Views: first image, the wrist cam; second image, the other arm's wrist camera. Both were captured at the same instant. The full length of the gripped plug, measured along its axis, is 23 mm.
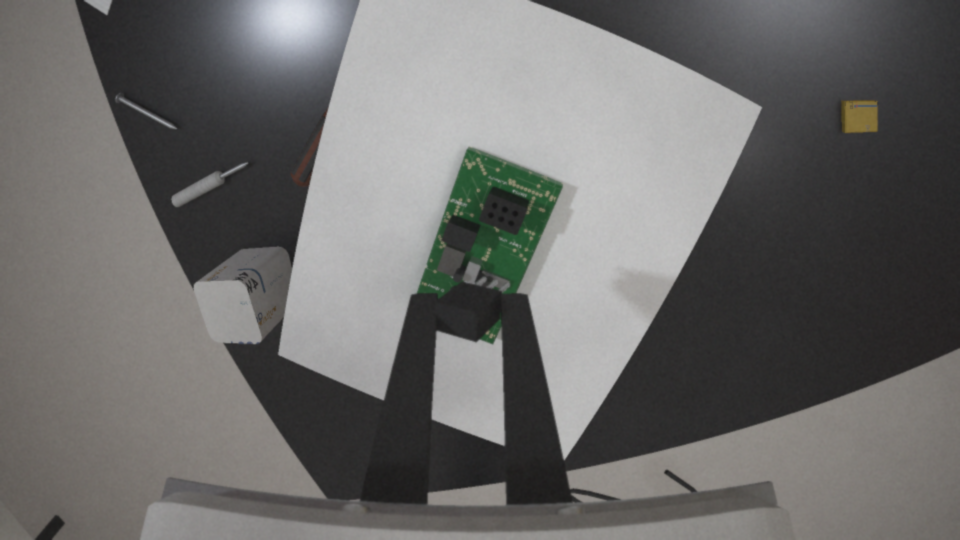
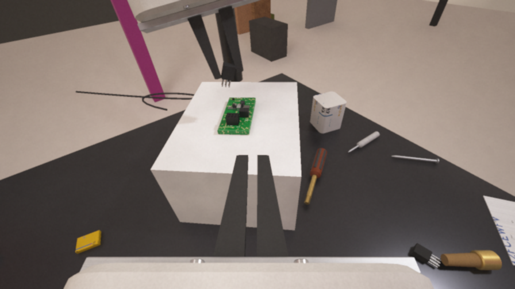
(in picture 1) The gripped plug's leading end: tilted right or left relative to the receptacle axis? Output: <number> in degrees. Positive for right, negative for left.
+18
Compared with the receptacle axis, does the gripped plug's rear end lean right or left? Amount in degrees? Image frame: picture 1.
18° left
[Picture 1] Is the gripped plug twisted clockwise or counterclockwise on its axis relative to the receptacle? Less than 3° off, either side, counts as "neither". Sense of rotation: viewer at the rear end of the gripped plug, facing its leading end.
Counterclockwise
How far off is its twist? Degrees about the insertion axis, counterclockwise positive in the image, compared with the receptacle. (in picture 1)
+18
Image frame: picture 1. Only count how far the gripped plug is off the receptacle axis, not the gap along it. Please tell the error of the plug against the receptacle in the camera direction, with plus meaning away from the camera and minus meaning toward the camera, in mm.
+10.8 mm
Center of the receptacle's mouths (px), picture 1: (503, 214)
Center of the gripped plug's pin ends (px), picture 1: (495, 287)
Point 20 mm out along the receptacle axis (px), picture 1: (495, 236)
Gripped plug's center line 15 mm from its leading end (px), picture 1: (470, 308)
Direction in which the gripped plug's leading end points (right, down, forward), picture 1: [0.44, -0.33, 0.83]
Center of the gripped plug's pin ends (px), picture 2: (225, 86)
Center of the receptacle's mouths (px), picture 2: (232, 115)
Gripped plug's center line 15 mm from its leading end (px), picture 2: (228, 72)
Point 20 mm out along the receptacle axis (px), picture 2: (229, 99)
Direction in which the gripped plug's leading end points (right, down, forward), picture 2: [-0.26, 0.73, 0.63]
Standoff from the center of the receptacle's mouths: 29.4 mm
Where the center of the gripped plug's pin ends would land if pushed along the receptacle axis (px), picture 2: (229, 109)
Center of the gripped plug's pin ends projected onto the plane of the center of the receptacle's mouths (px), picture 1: (506, 248)
